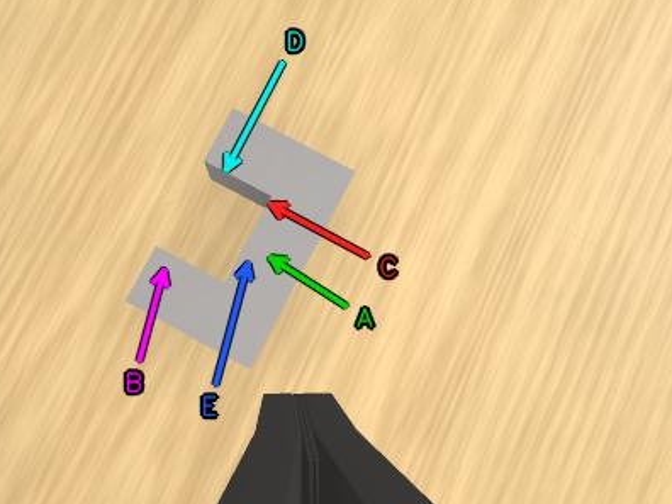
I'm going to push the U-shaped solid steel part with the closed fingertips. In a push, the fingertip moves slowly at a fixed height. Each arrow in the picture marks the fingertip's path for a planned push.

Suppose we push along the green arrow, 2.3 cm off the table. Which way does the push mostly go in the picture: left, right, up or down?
left

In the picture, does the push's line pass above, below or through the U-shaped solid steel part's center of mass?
Through it

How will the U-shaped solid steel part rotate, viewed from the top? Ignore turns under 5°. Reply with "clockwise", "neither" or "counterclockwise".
neither
